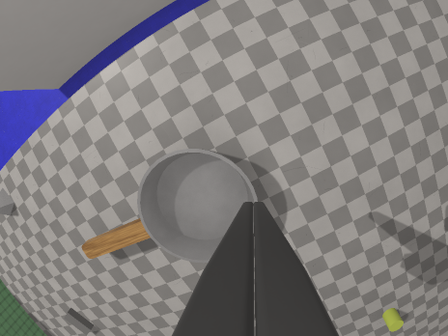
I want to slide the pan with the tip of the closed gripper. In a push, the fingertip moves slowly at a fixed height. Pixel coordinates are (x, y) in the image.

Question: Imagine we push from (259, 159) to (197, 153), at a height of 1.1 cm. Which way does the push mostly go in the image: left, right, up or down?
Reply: left

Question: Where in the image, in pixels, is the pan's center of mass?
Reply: (192, 205)

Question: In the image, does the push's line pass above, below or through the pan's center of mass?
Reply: Above it

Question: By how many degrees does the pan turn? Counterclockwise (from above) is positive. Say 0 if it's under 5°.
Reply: 32
